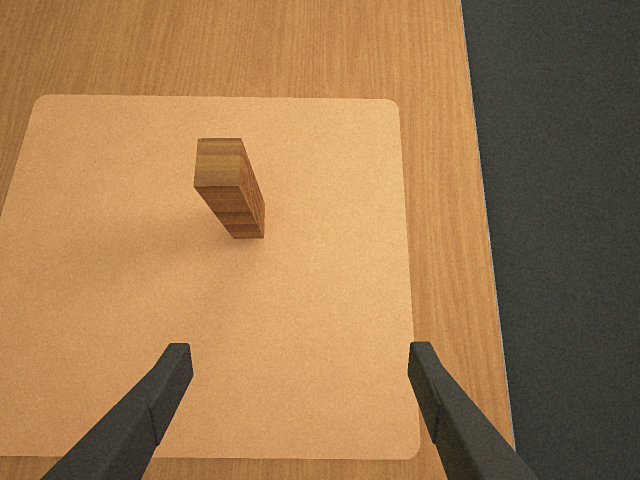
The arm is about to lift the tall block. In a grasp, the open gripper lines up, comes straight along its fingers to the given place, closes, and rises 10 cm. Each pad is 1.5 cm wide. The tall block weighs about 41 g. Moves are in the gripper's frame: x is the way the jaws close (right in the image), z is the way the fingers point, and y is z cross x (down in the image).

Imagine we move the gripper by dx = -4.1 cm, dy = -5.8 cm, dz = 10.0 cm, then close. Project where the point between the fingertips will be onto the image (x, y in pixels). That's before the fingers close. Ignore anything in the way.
[244, 191]

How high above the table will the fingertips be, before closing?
5.4 cm

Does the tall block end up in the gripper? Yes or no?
Yes

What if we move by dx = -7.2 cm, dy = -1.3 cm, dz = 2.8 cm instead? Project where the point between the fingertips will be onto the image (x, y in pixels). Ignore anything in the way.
[161, 302]

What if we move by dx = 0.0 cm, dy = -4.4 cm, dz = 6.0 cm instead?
[303, 226]
